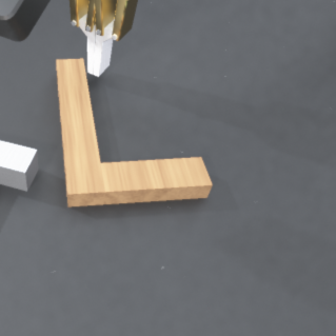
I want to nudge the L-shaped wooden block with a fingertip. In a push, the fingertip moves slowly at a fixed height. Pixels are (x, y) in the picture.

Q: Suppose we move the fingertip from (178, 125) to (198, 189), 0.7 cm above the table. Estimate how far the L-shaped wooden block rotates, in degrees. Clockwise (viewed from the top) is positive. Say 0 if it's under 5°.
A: 18
